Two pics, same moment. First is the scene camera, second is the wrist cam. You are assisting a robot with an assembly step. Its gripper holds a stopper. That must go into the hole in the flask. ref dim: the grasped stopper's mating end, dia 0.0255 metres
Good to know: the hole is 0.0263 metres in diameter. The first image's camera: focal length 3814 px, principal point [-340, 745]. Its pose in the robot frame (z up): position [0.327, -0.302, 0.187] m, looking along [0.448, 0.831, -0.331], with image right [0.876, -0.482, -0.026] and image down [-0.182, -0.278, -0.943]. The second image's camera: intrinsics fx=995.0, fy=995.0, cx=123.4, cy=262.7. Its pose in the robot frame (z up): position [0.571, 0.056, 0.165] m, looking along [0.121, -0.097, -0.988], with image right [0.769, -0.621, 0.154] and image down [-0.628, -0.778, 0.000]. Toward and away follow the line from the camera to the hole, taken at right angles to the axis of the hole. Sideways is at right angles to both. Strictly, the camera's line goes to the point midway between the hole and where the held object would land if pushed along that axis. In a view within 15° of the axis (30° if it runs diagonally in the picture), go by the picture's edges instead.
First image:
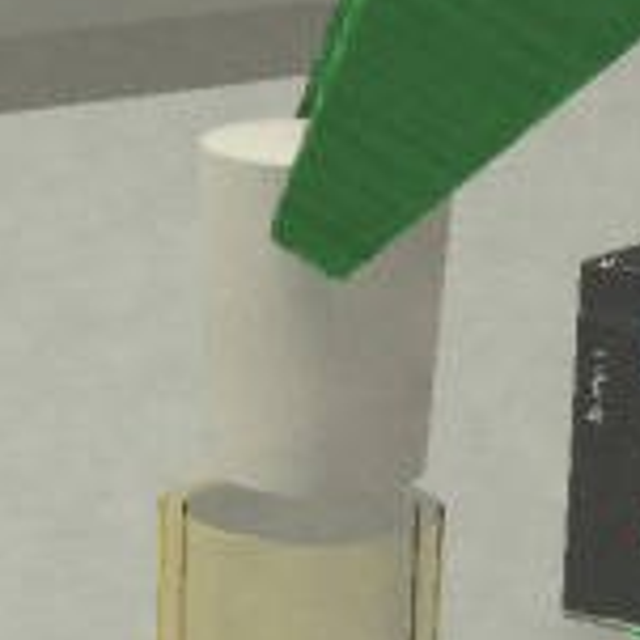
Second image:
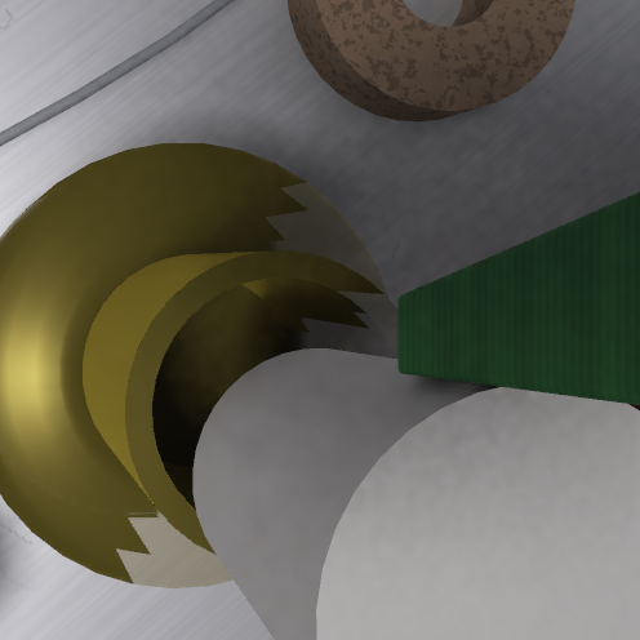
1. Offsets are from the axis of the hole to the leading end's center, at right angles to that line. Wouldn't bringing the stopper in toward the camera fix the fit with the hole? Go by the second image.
Yes
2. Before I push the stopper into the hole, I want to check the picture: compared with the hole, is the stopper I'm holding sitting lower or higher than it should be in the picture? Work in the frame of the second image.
lower
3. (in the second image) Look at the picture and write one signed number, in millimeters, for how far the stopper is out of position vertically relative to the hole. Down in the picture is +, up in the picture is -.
+4 mm
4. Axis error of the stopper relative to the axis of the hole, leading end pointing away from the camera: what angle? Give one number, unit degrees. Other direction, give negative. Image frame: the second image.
-1.1
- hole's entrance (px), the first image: [300, 507]
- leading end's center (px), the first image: [314, 465]
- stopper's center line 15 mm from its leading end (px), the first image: [320, 332]
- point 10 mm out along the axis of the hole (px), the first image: [303, 420]
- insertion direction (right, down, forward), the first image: [0.03, 0.94, 0.33]
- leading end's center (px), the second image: [316, 475]
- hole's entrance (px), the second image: [280, 408]
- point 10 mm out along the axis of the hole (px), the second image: [315, 424]
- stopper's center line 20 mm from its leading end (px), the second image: [412, 535]
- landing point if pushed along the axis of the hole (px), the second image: [294, 461]
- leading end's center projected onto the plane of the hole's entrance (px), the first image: [312, 520]
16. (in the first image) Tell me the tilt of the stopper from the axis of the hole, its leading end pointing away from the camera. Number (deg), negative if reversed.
0.8
